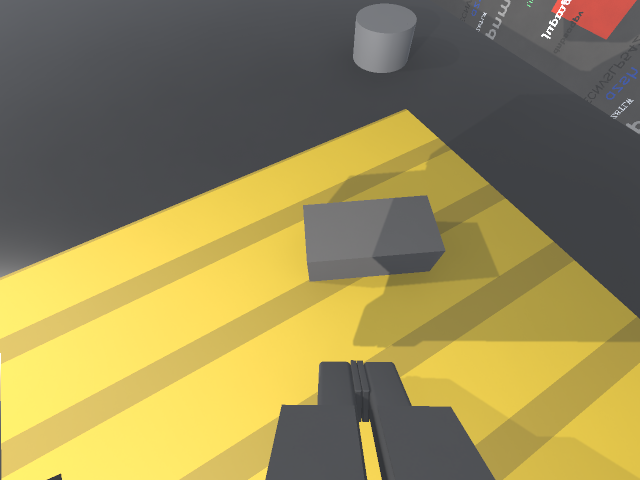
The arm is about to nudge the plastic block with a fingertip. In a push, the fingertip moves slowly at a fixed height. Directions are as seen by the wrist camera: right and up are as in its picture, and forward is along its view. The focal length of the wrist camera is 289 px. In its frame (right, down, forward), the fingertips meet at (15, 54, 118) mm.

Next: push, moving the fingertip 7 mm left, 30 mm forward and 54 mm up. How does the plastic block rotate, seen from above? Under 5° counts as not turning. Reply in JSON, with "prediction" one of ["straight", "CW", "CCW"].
{"prediction": "CW"}
